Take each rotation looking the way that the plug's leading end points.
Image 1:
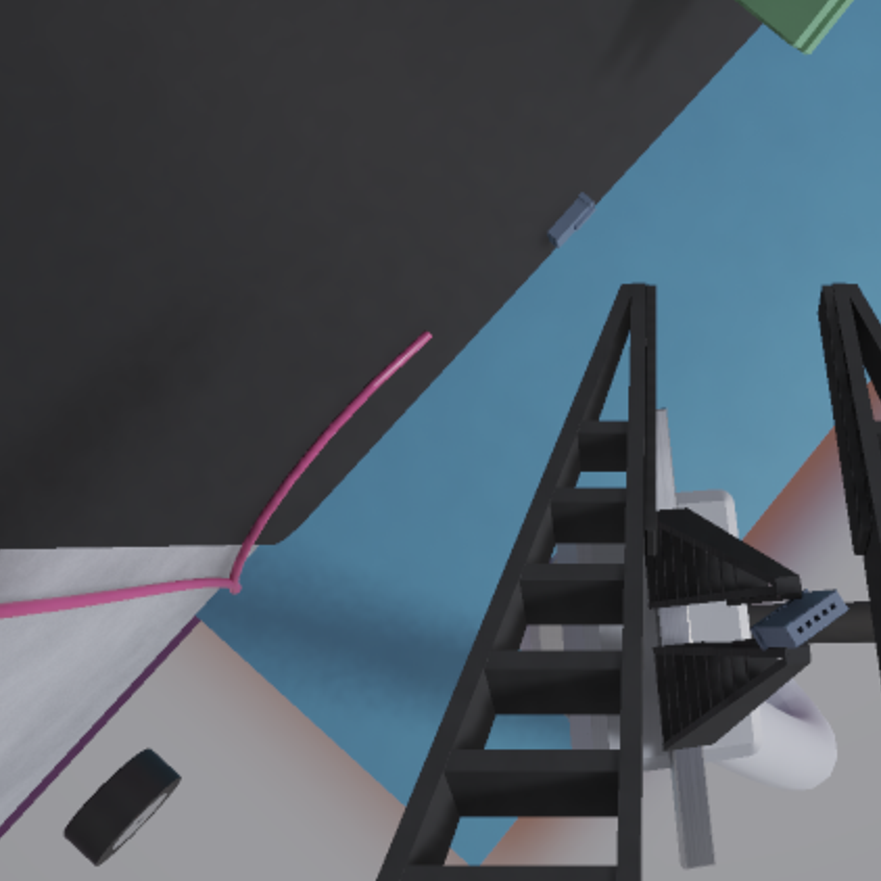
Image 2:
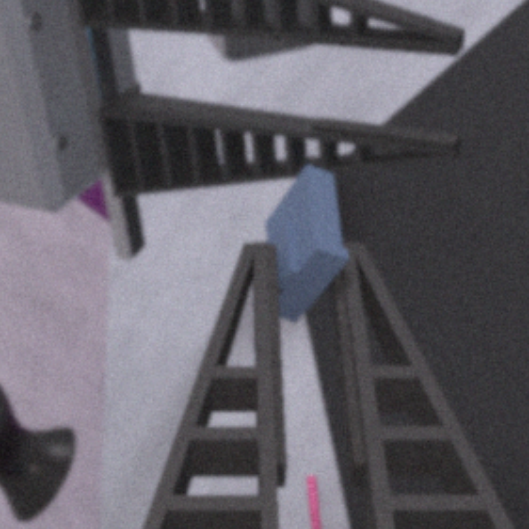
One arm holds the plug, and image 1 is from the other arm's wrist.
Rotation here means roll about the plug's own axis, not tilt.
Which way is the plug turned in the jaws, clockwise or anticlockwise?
Clockwise
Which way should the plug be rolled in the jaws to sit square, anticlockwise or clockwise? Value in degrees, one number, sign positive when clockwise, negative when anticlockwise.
-26.5
